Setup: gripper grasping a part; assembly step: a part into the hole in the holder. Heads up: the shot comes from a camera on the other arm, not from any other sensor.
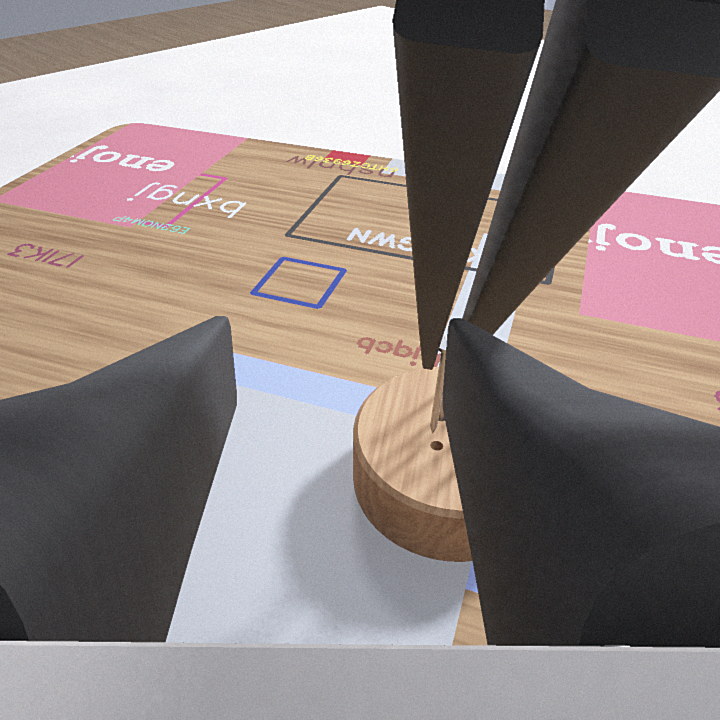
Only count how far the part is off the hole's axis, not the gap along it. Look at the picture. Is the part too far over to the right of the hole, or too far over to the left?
left
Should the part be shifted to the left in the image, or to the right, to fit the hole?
It should be shifted to the right.
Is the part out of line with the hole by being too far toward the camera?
No
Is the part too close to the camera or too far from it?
Too far
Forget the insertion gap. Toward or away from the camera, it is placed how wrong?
Too far away from the camera
